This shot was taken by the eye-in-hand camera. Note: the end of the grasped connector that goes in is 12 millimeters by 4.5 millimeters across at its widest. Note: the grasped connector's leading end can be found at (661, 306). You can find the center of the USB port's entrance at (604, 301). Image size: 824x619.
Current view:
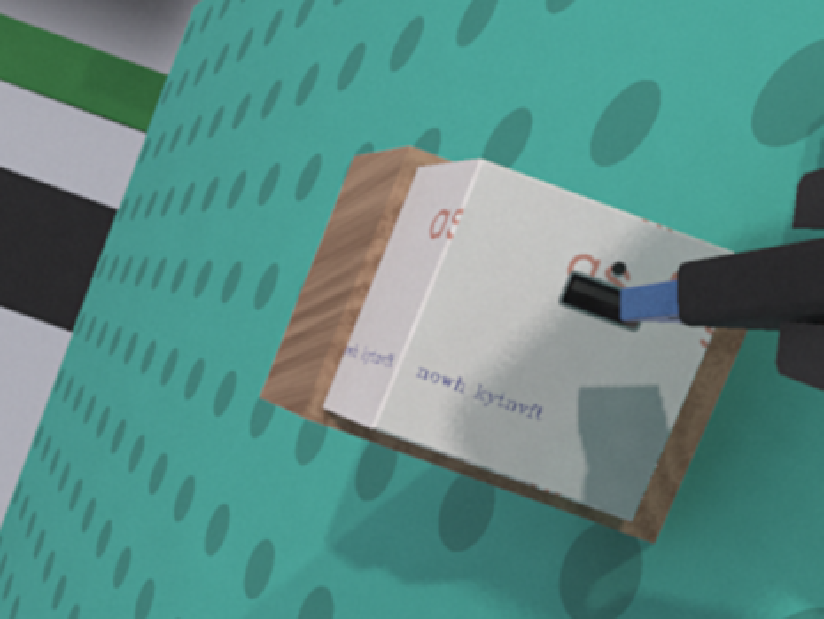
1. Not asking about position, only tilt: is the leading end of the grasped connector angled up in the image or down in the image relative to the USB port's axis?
Down
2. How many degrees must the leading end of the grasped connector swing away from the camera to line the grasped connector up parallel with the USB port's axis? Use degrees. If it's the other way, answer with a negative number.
3
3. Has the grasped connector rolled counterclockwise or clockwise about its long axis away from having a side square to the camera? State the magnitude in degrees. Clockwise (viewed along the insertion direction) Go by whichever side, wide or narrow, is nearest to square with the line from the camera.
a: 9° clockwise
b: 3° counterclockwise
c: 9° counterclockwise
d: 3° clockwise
a
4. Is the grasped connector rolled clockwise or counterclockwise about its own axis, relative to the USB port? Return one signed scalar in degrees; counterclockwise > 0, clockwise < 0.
17
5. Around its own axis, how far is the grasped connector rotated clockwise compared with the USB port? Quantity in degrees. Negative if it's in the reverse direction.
-17
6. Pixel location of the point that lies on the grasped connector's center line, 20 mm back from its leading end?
(793, 289)
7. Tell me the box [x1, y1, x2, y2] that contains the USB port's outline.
[560, 272, 648, 329]
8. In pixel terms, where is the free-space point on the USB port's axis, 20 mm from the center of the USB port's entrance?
(705, 310)
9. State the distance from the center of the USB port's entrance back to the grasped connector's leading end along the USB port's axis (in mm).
11.9 mm
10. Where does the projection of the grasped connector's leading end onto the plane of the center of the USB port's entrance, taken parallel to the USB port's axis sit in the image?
(604, 301)
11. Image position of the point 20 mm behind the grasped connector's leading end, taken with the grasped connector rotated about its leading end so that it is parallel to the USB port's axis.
(781, 317)
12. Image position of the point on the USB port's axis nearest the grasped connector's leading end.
(660, 306)
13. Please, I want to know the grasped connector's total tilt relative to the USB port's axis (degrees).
11°
